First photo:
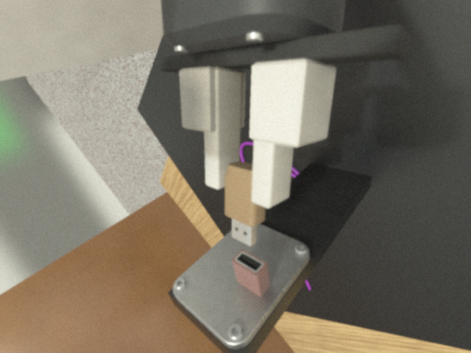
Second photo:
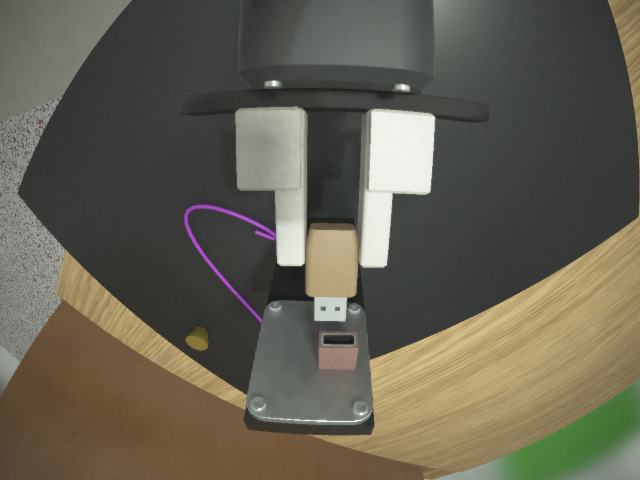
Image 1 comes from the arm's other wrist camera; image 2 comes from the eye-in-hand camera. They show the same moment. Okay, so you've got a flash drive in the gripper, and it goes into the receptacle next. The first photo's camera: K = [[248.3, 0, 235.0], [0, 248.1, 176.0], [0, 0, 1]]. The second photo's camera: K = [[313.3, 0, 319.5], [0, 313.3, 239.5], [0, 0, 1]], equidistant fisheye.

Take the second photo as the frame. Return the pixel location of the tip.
(329,318)
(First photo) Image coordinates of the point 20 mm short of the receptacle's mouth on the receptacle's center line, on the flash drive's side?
(242,230)
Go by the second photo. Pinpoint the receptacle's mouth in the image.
(338,339)
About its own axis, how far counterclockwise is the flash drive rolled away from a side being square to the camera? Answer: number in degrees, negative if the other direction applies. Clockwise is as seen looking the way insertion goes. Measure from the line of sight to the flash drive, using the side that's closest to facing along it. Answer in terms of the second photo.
1.6
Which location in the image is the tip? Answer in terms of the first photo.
(243,239)
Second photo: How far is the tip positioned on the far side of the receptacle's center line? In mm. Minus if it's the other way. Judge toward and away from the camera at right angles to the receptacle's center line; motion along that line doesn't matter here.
2.7
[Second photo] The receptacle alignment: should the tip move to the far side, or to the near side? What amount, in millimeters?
Near side, 2.7 mm
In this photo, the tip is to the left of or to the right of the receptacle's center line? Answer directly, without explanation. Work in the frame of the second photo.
Left
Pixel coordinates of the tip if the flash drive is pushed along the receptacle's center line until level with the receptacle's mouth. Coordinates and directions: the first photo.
(246,254)
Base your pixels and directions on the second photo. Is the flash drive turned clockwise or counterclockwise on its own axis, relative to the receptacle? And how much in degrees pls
Counterclockwise, 0.5 deg
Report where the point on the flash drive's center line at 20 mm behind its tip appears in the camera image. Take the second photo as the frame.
(331,271)
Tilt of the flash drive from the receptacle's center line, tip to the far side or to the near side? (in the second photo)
Near side
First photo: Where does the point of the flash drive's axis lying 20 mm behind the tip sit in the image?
(244,201)
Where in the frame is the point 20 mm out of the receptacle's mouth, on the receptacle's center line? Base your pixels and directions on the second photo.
(341,305)
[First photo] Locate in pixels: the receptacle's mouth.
(248,261)
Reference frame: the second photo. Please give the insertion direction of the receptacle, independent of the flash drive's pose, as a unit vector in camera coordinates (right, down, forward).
[-0.01, 0.83, 0.56]
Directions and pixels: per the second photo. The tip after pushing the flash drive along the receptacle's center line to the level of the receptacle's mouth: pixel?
(329,333)
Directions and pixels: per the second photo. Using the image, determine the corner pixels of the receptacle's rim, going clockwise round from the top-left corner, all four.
(323,334), (353,335), (354,344), (323,344)
